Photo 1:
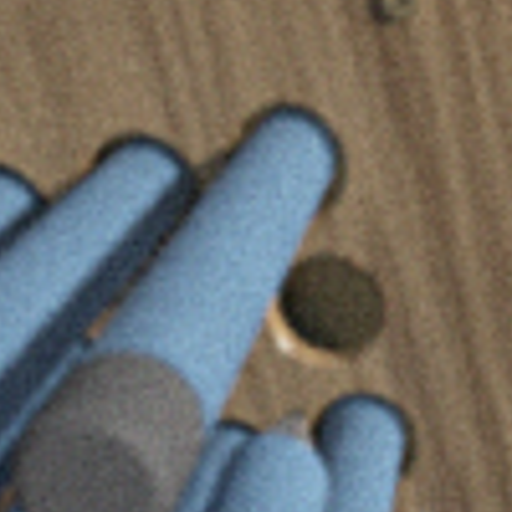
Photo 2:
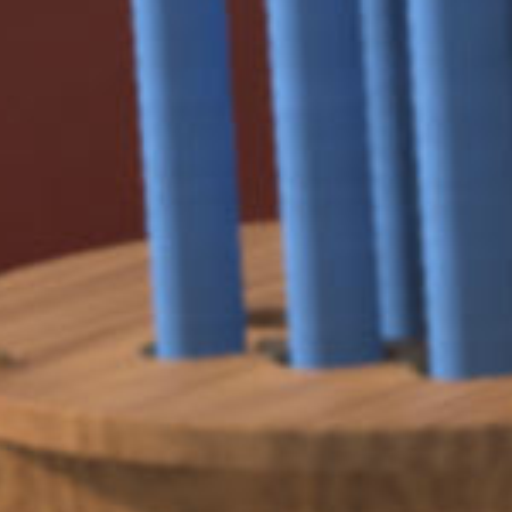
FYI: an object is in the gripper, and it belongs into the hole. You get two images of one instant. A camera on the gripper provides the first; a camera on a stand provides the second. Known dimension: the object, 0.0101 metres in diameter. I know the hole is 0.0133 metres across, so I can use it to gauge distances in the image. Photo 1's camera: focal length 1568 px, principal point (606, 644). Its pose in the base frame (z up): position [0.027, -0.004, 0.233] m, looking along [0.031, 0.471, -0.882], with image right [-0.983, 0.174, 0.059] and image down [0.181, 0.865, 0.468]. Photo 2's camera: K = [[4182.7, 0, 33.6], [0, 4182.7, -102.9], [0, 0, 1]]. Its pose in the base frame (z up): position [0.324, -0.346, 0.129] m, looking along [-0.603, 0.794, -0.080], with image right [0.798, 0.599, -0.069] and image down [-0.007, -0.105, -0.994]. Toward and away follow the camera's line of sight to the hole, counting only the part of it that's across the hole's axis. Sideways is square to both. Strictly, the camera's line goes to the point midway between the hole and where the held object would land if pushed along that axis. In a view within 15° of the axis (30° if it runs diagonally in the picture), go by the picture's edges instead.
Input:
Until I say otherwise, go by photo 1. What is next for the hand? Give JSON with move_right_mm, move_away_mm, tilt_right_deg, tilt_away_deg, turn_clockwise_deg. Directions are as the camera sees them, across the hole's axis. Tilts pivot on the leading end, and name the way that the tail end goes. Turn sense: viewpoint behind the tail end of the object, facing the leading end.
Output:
{"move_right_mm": -0.8, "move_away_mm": -1.4, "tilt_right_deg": 0, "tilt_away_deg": 0, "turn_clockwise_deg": 0}
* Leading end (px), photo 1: (297, 412)
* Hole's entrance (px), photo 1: (325, 310)
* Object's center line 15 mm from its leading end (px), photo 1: (280, 464)
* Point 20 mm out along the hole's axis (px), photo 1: (307, 360)
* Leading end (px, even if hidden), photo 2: (280, 30)
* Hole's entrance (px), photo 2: (291, 316)
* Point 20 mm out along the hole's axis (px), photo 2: (279, 143)
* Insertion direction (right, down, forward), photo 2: [0.07, 0.99, 0.08]
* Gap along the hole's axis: 33 mm
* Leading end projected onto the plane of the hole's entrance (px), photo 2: (299, 314)
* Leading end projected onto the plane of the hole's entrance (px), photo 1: (328, 323)
